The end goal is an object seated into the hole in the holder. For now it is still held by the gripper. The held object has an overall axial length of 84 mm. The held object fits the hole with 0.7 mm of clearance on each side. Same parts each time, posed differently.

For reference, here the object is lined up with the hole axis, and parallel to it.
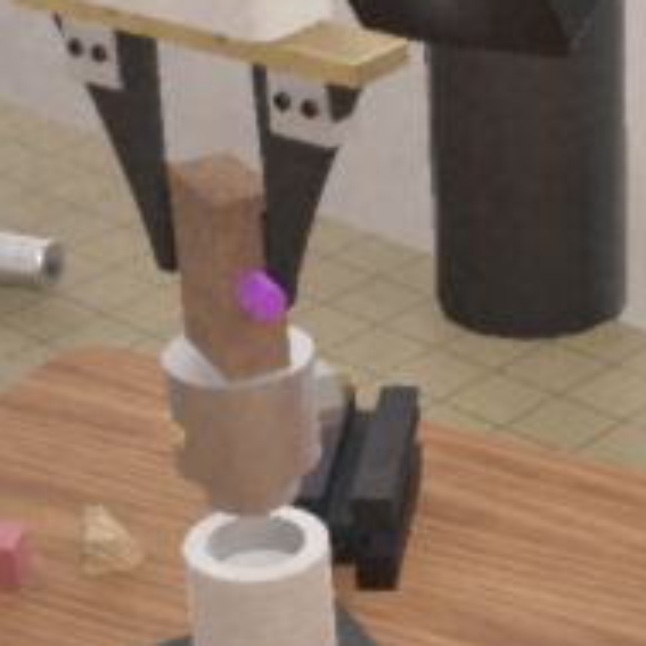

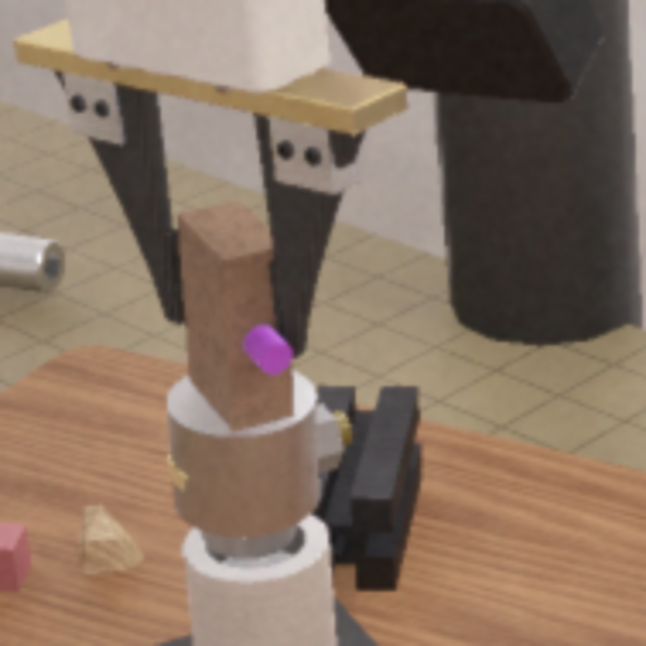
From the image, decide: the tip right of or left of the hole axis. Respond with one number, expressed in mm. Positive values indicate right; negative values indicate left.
-1.5
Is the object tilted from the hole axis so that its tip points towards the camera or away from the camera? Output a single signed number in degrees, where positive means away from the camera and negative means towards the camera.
2
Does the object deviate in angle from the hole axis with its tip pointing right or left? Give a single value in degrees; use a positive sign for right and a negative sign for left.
-2
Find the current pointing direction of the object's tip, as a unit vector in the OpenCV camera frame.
[0.02, 0.86, 0.51]

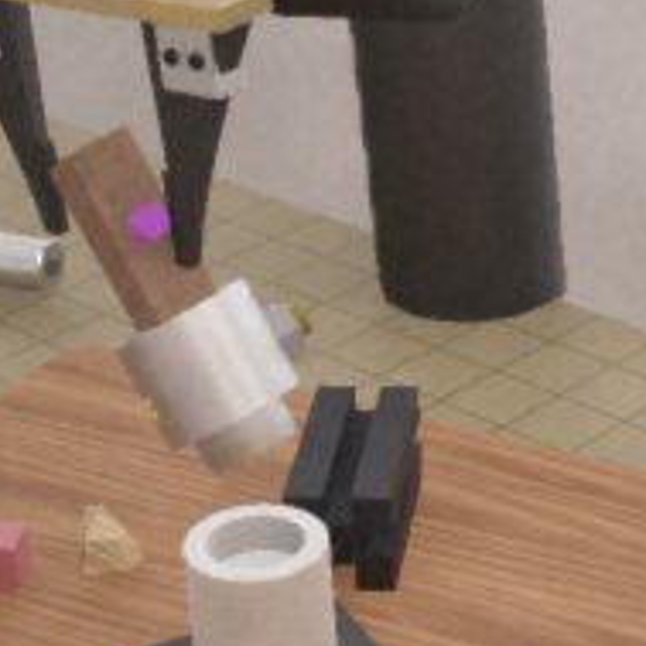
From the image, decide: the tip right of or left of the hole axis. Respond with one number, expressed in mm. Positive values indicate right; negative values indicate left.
1.9
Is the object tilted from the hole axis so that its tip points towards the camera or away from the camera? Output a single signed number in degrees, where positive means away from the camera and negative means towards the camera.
-23
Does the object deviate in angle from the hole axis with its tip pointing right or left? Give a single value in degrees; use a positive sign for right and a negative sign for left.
24
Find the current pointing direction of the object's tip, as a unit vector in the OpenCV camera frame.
[0.48, 0.87, 0.12]
